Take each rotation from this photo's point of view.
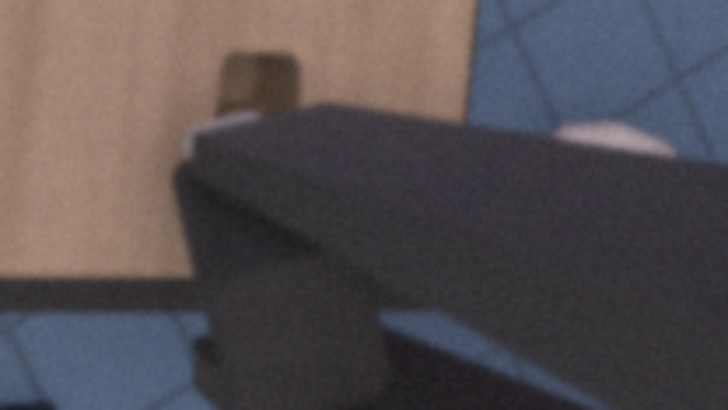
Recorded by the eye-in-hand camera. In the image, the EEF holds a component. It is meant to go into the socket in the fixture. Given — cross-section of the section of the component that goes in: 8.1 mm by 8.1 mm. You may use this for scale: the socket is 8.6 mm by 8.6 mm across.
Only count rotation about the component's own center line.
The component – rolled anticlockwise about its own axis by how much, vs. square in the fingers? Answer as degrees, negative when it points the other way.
13
